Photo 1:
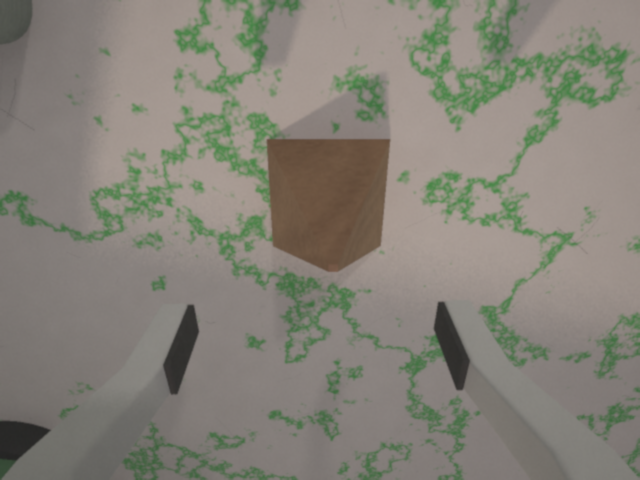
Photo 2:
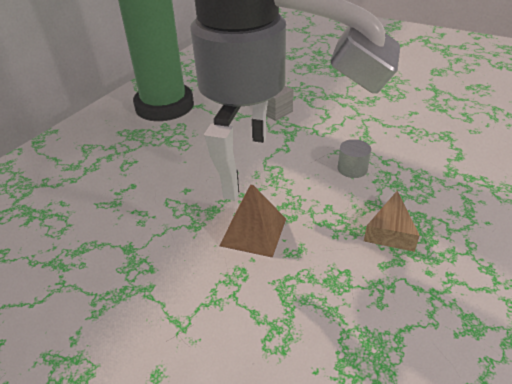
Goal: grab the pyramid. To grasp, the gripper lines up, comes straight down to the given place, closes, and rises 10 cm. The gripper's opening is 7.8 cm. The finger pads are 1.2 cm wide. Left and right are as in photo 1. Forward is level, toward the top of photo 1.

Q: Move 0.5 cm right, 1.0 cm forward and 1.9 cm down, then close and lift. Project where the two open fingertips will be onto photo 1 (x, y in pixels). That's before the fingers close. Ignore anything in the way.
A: (220, 261) and (438, 258)

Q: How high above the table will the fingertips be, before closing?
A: 6.4 cm

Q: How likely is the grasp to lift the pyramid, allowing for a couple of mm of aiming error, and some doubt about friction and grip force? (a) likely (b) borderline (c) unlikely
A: b

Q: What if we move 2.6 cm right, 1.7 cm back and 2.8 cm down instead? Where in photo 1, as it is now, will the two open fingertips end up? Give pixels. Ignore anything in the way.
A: (283, 303) and (474, 301)

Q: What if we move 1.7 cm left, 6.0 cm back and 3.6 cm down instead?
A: (198, 365) and (362, 363)

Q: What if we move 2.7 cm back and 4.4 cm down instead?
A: (229, 300) and (401, 298)

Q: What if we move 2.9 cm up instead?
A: (172, 388) and (464, 384)

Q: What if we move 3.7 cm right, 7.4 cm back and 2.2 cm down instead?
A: (311, 410) and (480, 408)

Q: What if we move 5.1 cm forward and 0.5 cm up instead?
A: (162, 174) and (467, 171)
